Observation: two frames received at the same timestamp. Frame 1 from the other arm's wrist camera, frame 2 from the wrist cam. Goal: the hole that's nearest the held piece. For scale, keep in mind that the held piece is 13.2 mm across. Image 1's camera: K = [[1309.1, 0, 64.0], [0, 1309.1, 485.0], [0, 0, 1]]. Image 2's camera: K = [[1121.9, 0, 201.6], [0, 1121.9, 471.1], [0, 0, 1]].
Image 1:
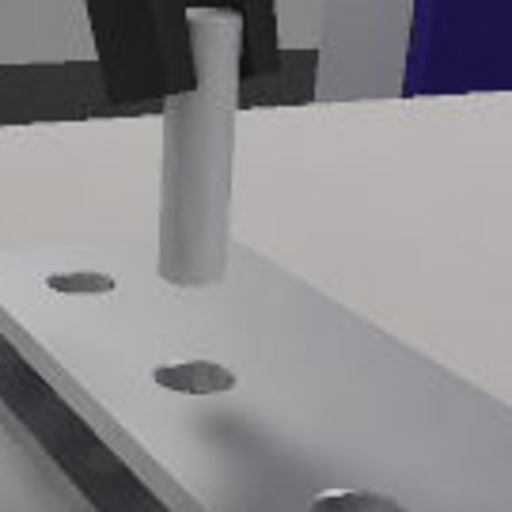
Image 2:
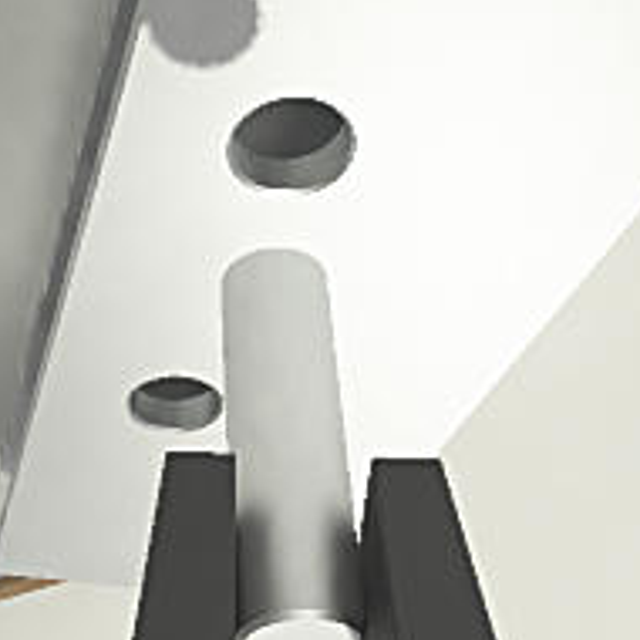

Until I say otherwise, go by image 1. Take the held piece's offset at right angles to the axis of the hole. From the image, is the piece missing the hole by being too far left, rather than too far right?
Yes

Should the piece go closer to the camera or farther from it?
Farther

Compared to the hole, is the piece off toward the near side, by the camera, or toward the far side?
Toward the near side, 3.1 mm.

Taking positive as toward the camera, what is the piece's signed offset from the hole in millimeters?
+3.1 mm
